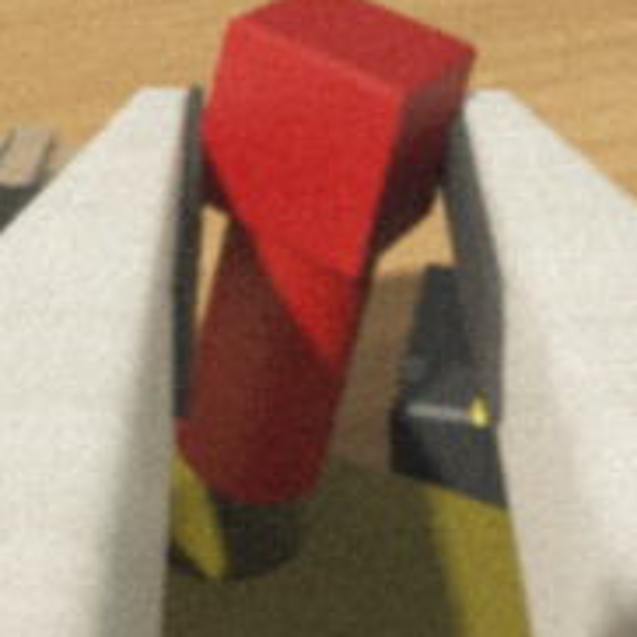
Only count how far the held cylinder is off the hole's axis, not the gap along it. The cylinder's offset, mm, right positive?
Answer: 1.6 mm
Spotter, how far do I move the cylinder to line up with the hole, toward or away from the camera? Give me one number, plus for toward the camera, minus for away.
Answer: +3.2 mm
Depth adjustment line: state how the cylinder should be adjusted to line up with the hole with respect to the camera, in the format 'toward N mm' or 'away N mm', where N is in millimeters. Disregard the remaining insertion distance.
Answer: toward 3.2 mm
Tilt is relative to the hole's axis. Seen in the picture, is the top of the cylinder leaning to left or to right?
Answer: right
